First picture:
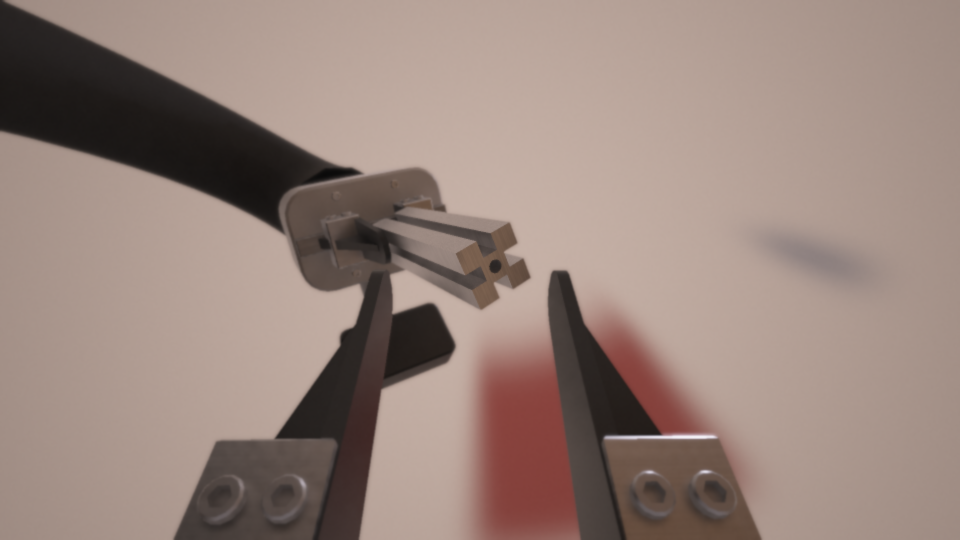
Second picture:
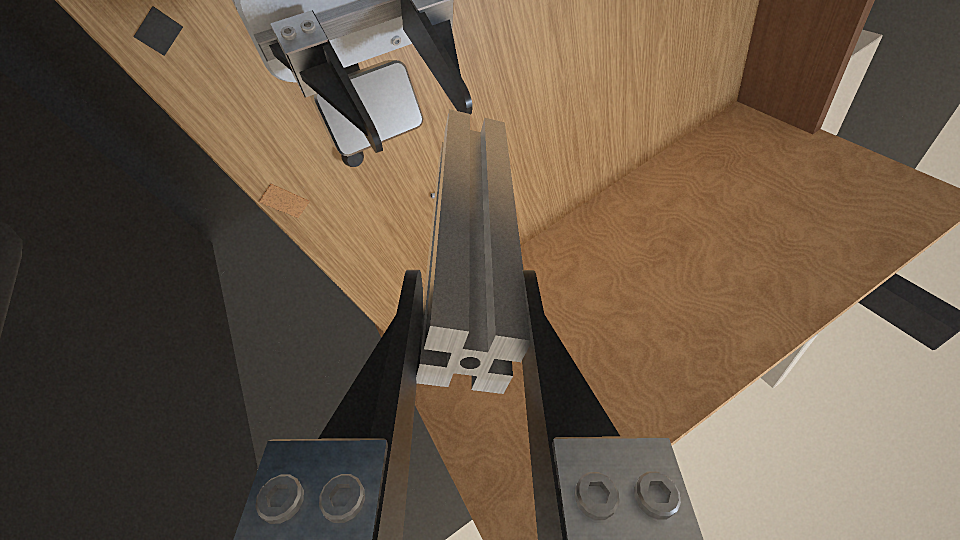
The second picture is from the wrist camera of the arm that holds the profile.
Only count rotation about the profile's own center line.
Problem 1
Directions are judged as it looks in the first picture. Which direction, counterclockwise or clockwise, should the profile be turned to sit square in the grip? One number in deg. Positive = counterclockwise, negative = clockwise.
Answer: -13

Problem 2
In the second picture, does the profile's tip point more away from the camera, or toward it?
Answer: Away
